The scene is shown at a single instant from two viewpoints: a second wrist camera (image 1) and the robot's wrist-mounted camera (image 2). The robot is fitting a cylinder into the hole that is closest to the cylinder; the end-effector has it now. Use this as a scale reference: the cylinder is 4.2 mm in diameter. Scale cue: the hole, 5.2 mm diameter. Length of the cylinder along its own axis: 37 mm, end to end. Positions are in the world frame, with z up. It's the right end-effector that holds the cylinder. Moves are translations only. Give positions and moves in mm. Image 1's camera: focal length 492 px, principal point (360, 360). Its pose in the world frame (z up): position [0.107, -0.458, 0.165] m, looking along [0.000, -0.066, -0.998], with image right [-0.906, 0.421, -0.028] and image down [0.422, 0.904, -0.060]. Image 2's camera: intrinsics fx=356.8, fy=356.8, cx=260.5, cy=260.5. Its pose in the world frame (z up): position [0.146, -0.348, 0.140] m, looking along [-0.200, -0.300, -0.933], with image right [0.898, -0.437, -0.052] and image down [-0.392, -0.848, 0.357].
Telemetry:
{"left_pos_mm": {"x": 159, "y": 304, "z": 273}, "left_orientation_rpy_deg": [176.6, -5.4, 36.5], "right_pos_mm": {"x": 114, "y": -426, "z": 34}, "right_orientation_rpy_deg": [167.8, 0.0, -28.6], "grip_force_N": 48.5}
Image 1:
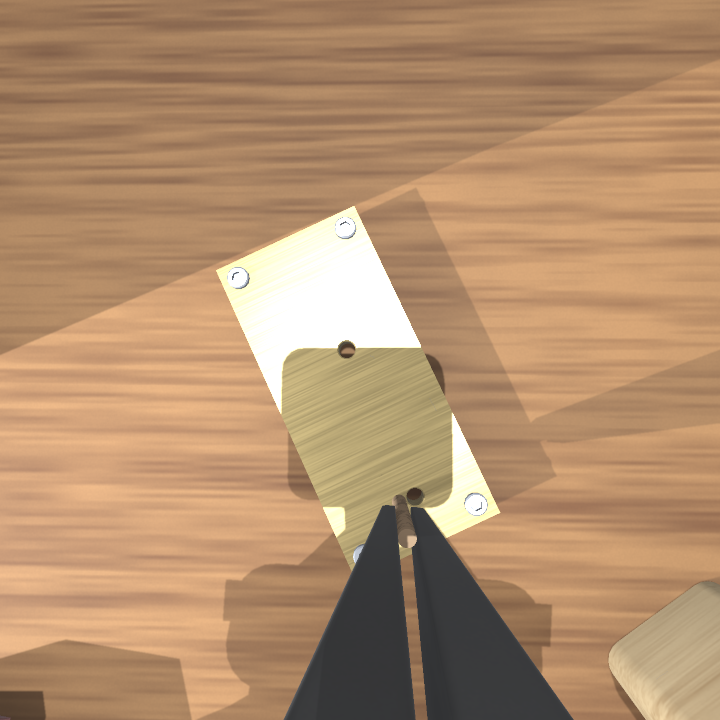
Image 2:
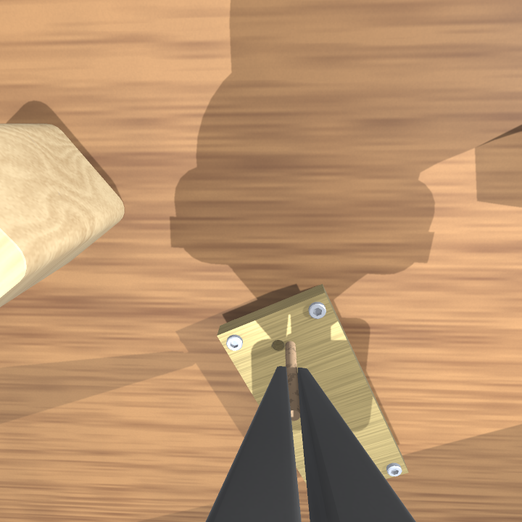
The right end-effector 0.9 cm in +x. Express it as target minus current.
{"x": 9, "y": 0, "z": 0}
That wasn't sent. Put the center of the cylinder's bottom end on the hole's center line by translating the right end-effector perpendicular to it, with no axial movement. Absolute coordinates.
{"x": 109, "y": -425, "z": 34}
